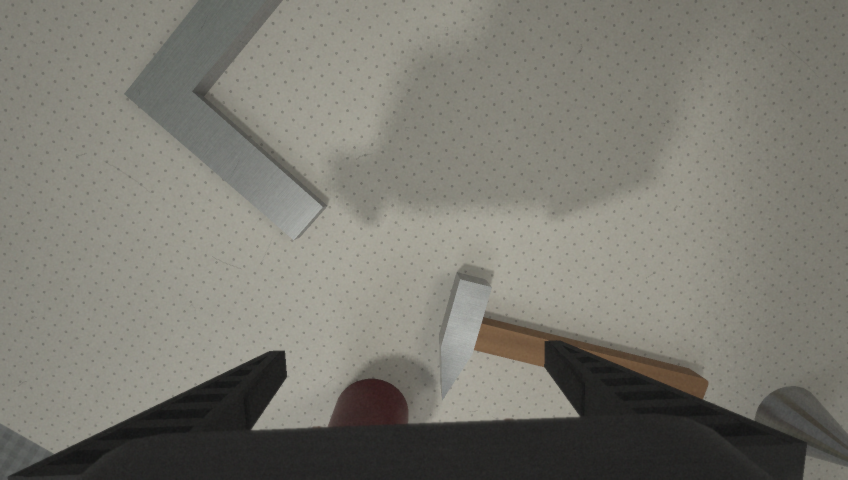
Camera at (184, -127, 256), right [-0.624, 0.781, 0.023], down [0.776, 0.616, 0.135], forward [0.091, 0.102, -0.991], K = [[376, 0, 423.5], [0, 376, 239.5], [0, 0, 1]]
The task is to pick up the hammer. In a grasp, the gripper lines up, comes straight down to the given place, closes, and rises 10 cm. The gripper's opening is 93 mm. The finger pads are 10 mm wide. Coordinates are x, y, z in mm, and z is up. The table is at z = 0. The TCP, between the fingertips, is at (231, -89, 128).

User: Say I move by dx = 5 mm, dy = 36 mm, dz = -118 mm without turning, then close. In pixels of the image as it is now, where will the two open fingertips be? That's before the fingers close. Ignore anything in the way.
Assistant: (384, 320) and (520, 315)

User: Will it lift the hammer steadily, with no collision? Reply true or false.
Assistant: true

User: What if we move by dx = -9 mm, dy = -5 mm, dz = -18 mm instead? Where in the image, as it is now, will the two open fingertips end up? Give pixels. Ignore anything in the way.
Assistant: (305, 317) and (534, 309)

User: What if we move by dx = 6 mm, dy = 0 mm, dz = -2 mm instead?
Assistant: (278, 373) and (532, 363)

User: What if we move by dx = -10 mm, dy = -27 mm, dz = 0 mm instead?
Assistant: (240, 296) and (505, 287)
